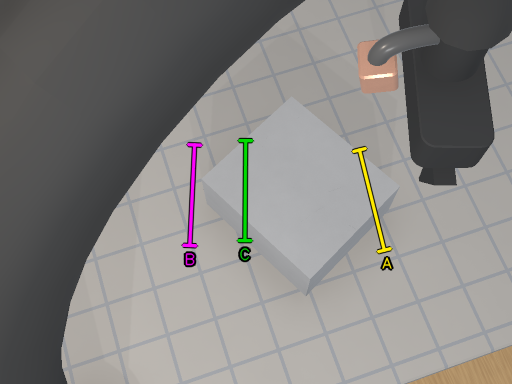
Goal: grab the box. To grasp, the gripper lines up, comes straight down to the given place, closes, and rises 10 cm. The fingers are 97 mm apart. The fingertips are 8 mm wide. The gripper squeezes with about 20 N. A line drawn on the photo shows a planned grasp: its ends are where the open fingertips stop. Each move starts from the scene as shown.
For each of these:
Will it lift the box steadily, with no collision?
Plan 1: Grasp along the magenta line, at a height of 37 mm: No.
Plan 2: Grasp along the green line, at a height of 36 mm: No.
